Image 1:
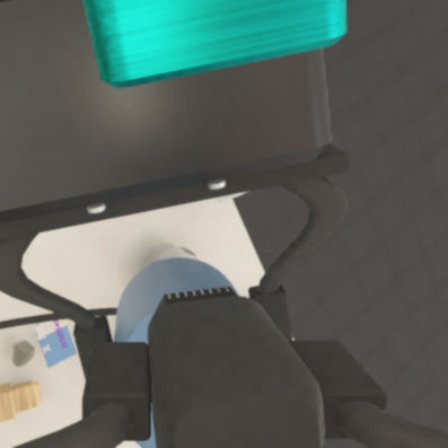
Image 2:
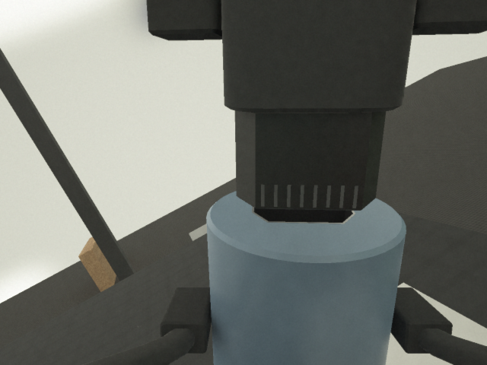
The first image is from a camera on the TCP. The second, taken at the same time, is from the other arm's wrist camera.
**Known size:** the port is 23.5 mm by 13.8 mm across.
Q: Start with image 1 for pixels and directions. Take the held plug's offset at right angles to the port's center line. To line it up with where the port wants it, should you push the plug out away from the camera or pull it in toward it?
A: Push out
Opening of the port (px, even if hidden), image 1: [195, 384]
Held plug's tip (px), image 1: [199, 316]
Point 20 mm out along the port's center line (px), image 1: [205, 425]
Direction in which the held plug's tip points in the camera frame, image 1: [-0.02, -0.10, 0.99]
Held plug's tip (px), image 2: [304, 195]
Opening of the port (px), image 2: [302, 210]
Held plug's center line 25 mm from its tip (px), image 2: [311, 34]
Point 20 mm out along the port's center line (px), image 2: [306, 127]
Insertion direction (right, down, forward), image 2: [0.01, 0.95, 0.33]
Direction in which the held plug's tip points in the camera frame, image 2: [0.01, 0.95, 0.33]
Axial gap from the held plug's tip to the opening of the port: 12.0 mm
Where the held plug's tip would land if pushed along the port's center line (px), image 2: [301, 258]
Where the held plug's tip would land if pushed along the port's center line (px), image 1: [194, 300]
